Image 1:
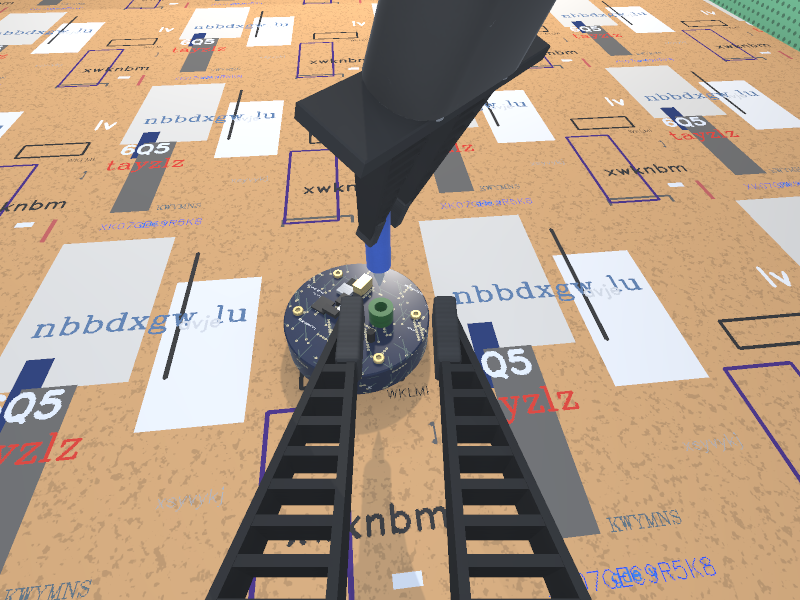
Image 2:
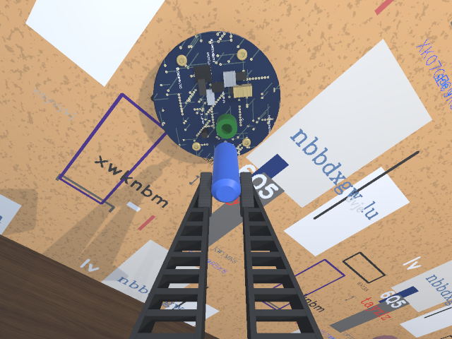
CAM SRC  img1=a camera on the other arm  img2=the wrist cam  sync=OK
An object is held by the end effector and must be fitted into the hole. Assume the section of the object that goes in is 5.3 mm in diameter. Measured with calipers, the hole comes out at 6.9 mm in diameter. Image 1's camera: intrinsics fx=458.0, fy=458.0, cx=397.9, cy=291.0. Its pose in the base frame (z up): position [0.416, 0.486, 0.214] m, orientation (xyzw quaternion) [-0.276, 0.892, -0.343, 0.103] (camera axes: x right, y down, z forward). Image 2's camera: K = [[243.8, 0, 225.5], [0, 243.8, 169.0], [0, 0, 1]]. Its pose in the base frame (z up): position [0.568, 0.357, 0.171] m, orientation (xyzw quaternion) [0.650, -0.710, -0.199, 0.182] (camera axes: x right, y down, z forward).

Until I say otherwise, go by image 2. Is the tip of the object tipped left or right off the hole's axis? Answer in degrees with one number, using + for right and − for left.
-0.4
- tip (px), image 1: [379, 285]
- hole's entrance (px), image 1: [380, 306]
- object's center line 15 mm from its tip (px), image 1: [378, 264]
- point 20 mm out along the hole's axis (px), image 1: [379, 280]
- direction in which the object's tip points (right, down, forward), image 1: [0.00, 0.68, 0.73]
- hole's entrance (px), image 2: [226, 129]
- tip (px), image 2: [225, 141]
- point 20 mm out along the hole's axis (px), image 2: [226, 142]
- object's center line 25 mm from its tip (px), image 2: [225, 162]
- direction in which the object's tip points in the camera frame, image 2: [-0.01, -0.51, 0.86]
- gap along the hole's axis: 17.2 mm
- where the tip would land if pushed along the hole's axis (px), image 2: [225, 129]
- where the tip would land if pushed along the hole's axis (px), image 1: [380, 307]
